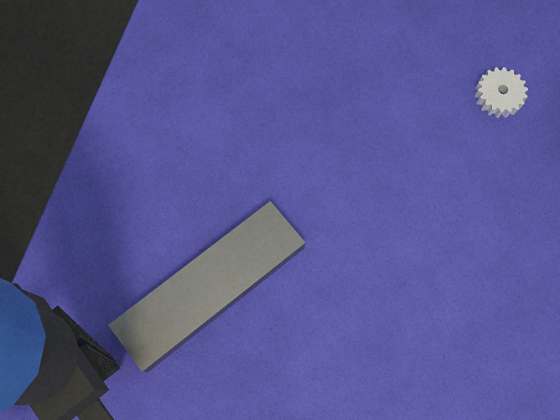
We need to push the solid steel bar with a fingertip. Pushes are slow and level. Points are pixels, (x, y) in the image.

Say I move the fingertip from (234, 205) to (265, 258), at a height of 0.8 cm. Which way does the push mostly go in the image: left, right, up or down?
down

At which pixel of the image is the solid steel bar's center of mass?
(210, 285)

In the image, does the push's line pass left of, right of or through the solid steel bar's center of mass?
Right of it

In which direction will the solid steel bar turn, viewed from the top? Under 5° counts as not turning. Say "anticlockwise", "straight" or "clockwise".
clockwise
